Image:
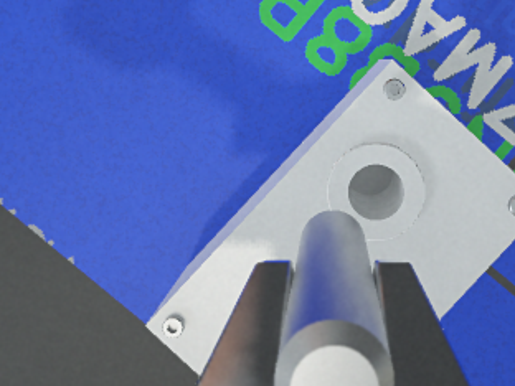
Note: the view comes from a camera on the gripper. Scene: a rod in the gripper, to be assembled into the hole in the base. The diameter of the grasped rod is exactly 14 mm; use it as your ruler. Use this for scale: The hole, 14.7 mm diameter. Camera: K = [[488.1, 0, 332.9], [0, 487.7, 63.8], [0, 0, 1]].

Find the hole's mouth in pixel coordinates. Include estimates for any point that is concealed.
[376, 192]
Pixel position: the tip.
[332, 239]
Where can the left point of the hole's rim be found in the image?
[348, 196]
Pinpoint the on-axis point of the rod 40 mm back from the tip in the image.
[333, 336]
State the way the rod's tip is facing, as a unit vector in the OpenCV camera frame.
[0.00, 0.03, 1.00]
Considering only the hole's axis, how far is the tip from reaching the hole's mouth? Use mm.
20.3 mm
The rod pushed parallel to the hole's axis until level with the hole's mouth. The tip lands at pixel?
[332, 210]
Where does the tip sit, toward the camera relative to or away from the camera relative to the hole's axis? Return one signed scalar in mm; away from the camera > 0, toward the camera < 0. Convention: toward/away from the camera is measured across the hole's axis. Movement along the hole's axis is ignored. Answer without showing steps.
3.1
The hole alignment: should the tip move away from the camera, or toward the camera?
Toward
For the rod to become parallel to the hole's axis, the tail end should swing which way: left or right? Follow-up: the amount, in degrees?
Left, 0.5°
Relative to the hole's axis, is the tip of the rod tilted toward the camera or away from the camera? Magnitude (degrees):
Away, 2.1°
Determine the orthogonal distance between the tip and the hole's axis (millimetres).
12.3 mm
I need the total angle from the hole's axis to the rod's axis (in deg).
2.2°
